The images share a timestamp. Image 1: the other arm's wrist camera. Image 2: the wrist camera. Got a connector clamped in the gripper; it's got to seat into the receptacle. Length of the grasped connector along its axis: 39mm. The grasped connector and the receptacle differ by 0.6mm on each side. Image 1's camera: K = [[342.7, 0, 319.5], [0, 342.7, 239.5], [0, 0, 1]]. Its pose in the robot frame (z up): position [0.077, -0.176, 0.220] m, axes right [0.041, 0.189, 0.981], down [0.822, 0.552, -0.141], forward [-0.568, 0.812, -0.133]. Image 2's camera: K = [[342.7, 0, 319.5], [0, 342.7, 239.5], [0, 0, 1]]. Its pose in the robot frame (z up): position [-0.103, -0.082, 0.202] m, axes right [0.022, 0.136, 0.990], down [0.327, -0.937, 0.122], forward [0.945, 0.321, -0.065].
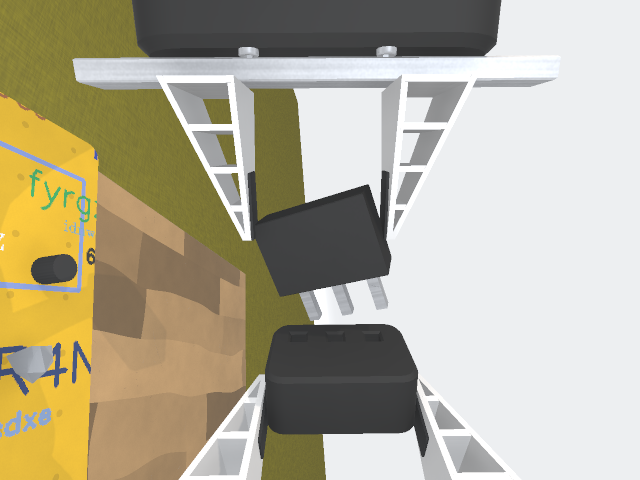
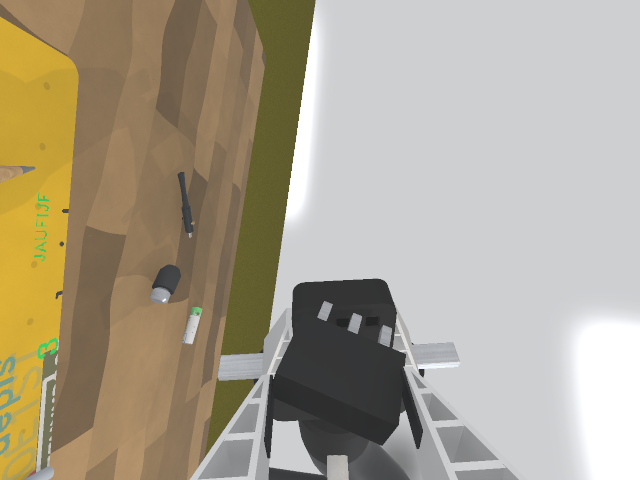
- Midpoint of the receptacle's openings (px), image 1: (335, 336)
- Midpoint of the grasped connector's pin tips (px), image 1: (348, 312)
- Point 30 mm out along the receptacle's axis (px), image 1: (335, 247)
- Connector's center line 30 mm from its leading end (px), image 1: (318, 231)
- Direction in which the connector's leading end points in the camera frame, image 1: [0.33, 0.91, 0.26]
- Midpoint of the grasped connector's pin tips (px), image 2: (356, 317)
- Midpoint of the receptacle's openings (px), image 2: (342, 324)
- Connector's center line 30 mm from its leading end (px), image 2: (337, 384)
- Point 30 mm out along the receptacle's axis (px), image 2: (351, 389)
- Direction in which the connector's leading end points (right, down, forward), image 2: [0.28, -0.51, 0.81]
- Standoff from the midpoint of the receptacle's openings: 5 mm
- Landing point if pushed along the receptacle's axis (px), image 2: (354, 309)
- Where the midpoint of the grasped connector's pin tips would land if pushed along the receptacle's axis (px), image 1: (348, 324)
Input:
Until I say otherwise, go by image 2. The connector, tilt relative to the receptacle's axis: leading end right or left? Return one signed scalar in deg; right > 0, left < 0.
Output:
19.1
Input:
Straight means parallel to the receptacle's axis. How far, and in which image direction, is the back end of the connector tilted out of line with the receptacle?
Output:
19.1° to the left
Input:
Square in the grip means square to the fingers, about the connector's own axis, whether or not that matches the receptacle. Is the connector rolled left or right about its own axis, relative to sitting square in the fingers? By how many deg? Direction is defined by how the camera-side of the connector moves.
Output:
Right, 16.3°
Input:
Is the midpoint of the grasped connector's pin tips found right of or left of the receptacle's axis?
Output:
Right
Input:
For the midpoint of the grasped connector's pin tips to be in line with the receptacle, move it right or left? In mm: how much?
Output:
Left, 6 mm
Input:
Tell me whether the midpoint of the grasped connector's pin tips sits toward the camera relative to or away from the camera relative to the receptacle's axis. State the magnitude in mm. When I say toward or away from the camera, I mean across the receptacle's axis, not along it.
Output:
Toward, 7 mm
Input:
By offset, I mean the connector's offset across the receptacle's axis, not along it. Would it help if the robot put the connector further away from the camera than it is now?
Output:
Yes
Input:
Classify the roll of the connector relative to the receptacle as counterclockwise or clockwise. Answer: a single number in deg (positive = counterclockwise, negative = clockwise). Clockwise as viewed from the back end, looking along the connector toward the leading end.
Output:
-16.4
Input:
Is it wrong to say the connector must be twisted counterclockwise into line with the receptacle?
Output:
No
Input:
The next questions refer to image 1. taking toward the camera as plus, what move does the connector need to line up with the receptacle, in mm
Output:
+8 mm
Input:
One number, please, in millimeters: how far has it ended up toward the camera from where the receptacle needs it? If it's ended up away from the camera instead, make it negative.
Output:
-8 mm
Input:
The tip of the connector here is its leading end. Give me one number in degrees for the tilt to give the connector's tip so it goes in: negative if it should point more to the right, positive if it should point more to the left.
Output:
+19.1°
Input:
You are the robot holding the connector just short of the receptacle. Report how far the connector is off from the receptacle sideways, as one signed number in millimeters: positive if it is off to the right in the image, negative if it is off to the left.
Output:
+4 mm
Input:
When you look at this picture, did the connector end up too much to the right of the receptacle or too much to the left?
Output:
right
